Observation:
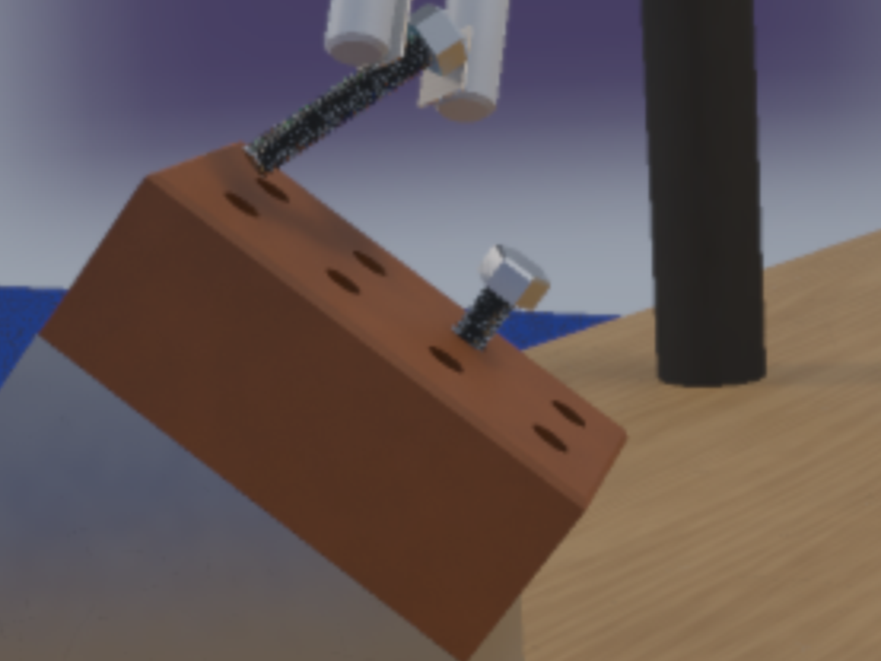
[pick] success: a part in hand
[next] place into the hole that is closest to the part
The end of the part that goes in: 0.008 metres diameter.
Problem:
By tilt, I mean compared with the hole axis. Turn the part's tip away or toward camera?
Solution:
away
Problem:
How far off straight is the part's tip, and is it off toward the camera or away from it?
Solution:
24°, toward the camera
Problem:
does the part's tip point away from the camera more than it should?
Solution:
no
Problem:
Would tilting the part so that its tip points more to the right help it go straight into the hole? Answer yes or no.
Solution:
yes
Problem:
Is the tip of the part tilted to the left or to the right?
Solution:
The tip is tilted to the left.
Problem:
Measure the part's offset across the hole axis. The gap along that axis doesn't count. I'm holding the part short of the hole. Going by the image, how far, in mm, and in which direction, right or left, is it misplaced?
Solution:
3 mm, left
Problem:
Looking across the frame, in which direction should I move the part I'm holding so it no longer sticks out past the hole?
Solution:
To the right.
